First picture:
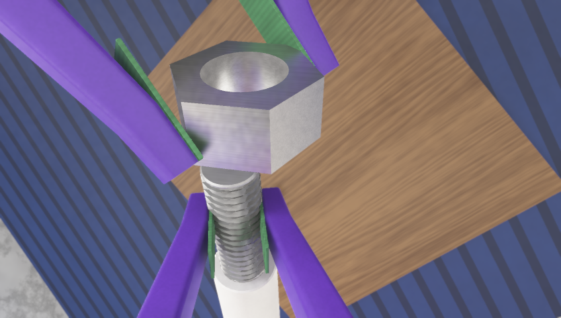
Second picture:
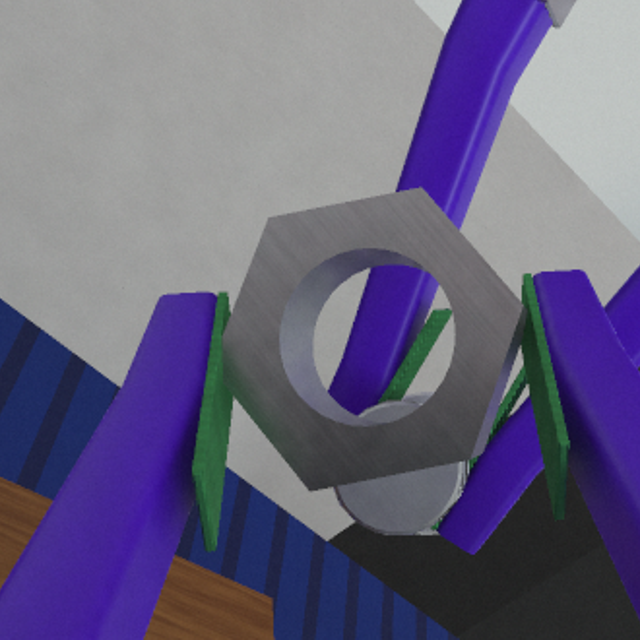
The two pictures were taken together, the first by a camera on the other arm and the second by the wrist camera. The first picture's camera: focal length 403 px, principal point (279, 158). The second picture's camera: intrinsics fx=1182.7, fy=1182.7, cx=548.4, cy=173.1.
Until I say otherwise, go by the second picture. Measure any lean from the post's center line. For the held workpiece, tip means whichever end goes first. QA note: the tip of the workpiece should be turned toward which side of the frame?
Left
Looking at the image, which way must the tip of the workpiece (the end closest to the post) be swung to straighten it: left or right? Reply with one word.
left
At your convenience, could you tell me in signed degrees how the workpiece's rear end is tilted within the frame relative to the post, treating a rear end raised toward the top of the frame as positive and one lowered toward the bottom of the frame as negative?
-2°
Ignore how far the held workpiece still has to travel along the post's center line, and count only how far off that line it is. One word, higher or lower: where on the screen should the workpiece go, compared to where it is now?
lower
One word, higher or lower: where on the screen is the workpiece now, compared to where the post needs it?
higher
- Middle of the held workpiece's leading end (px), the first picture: (248, 130)
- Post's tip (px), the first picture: (229, 165)
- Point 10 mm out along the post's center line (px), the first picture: (225, 141)
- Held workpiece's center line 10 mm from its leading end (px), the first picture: (246, 96)
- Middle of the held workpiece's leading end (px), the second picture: (391, 342)
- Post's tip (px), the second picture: (397, 467)
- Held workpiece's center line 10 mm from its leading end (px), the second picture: (377, 339)
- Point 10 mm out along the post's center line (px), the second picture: (389, 468)
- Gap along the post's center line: 24.5 mm
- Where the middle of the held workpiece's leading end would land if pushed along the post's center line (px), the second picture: (409, 356)
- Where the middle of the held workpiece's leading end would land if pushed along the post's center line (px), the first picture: (255, 195)
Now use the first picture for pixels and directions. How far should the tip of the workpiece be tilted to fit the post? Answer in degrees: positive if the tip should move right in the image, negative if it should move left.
+2°
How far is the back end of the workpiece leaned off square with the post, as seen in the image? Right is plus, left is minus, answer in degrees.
2°
